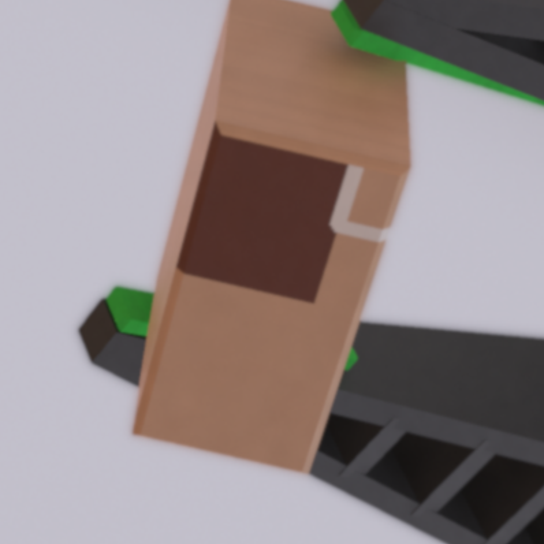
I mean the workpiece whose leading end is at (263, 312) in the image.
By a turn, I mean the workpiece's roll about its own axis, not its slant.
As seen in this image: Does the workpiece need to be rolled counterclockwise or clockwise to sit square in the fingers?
Clockwise
